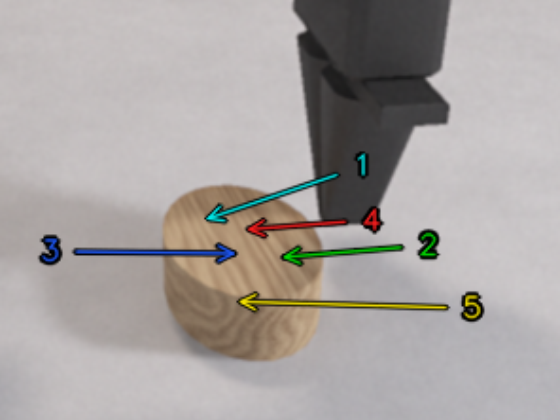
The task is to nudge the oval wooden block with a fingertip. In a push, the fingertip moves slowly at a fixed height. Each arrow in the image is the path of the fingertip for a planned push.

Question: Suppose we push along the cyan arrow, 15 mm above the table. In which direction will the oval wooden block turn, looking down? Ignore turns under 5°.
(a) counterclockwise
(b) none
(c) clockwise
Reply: a
